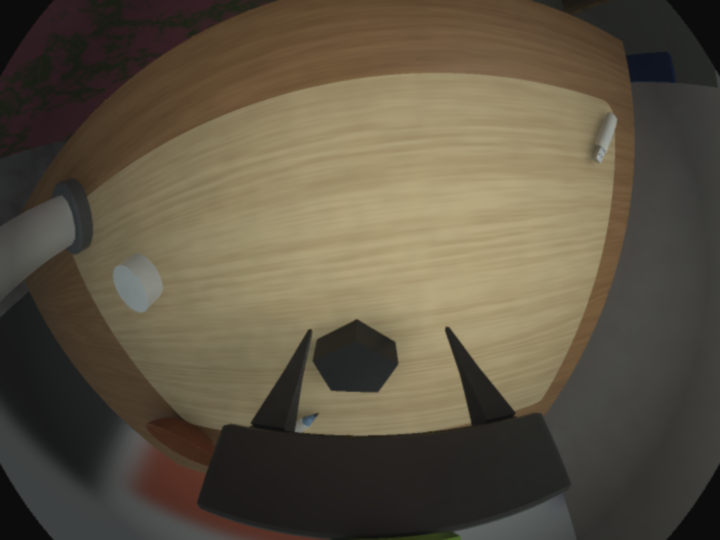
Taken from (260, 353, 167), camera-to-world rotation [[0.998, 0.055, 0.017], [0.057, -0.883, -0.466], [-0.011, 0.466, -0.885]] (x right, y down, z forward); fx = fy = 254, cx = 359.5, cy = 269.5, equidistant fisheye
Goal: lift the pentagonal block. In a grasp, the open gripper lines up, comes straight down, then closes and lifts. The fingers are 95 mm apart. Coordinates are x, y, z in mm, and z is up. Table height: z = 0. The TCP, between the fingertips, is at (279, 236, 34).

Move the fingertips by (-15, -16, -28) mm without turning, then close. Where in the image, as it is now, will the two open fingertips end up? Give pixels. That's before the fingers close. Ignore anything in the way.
(301, 321) and (414, 320)

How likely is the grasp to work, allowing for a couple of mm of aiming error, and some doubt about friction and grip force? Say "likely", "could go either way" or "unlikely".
unlikely

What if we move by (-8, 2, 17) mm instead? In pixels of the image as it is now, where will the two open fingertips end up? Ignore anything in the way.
(296, 344) and (440, 343)

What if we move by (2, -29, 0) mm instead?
(316, 358) and (437, 356)
